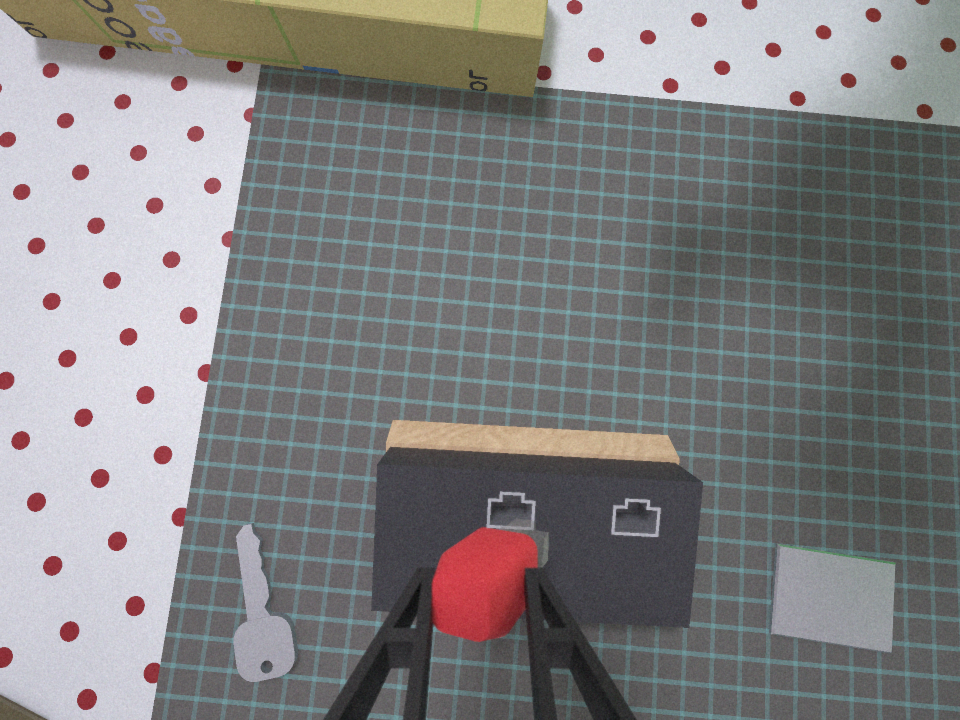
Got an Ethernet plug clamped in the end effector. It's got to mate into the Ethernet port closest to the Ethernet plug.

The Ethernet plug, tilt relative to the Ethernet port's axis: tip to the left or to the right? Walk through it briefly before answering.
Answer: Tip at (525, 542)
30 mm back along its center line: (476, 590)
If it were straight, that would be at (542, 619)
The difference has a component of 60.0 px to the left
At about 5.42 px/mm, that's 60.0 / 5.42 = 11.1 mm
Its rear end leans asin(11.1 / 30) = 22° that way, so its tip points to the right
Answer: right

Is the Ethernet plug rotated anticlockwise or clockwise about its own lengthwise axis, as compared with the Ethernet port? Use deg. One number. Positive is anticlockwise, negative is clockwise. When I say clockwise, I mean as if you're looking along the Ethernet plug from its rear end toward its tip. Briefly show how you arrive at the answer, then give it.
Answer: Across its tip, its midline runs from (503, 538) to (548, 545)
Matched to the Ethernet port, that would run from (503, 536) to (548, 547)
So it's rolled about 3° anticlockwise
Answer: 3

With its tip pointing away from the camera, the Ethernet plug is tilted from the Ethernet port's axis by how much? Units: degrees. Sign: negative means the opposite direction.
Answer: 13

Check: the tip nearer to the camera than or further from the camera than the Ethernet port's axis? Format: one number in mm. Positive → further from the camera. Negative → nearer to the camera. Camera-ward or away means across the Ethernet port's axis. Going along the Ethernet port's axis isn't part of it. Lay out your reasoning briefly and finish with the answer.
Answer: Tip at (525, 542), Ethernet port at (510, 514)
Gap along the axis ≈ 22.0 mm
Pushed straight in, it lands at (518, 506)
Its miss has a component of 6.0 px nearer to the camera
Scale that way ≈ 3.3 px/mm
Offset = 6.0 / 3.3 = 1.8 mm
Answer: -1.8
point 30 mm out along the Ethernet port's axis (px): (519, 567)
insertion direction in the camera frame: [0.00, -0.08, 1.00]
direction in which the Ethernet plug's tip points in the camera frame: [0.40, 0.06, 0.91]
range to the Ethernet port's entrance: 14.3 cm
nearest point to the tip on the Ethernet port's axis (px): (516, 550)
